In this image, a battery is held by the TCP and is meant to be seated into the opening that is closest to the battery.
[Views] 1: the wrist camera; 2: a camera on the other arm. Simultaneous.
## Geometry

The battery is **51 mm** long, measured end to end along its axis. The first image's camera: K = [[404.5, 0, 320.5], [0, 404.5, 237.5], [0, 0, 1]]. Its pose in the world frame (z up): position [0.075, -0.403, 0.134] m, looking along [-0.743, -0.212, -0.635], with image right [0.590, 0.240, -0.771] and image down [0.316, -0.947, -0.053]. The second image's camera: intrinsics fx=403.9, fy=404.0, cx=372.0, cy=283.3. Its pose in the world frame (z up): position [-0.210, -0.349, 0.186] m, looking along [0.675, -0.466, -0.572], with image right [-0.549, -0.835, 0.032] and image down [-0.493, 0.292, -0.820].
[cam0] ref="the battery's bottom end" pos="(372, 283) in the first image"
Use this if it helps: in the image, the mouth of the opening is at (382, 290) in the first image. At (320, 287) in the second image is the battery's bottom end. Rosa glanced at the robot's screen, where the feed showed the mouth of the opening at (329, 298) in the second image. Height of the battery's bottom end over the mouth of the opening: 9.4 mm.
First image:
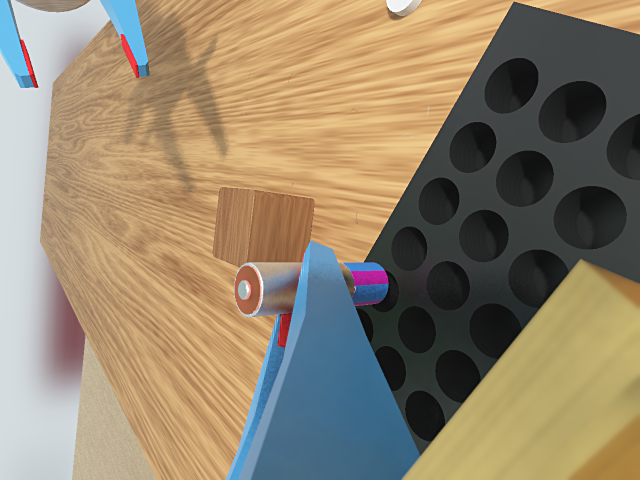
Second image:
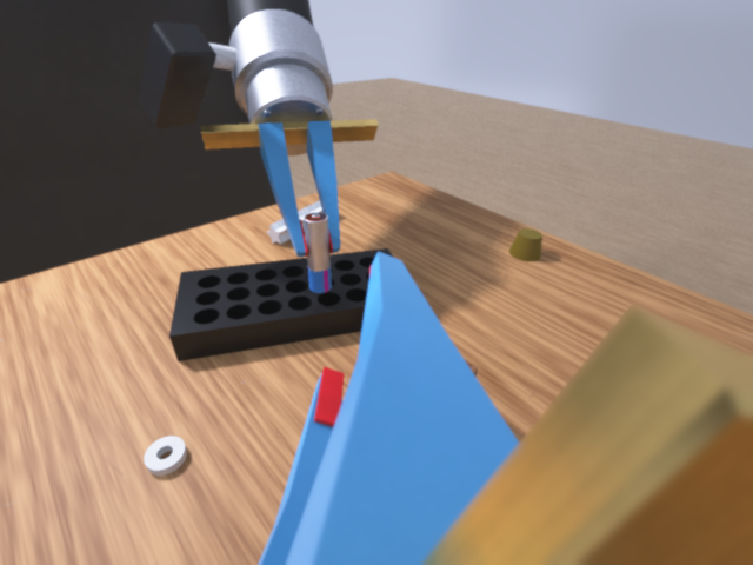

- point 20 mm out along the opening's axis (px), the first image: (341, 292)
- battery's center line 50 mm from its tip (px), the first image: (246, 289)
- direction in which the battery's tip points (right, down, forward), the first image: [0.75, 0.04, 0.66]
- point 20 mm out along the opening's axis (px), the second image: (328, 274)
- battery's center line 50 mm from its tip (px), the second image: (315, 216)
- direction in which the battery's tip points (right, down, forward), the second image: [-0.01, 0.84, 0.54]
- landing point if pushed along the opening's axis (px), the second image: (321, 298)
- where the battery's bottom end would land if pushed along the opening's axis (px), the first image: (390, 282)

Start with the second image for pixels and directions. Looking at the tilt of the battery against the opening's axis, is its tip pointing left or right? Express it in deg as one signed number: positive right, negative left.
1

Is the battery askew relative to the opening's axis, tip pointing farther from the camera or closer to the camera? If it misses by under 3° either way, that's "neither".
neither

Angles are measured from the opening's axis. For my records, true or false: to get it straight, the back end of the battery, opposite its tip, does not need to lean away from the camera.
True
